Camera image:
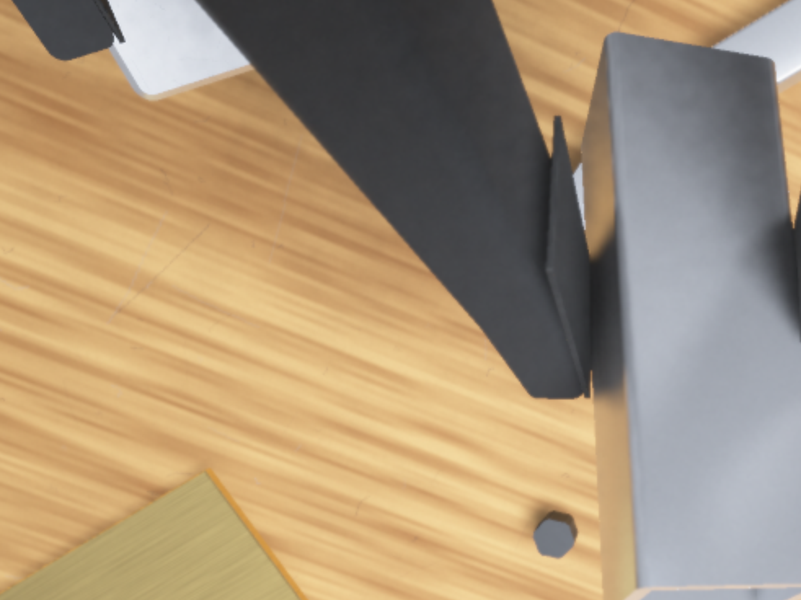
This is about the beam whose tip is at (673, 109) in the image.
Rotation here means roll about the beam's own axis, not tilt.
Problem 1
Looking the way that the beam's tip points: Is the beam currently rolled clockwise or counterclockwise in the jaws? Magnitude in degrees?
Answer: Clockwise, 16°
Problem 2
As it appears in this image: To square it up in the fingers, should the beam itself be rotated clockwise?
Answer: No
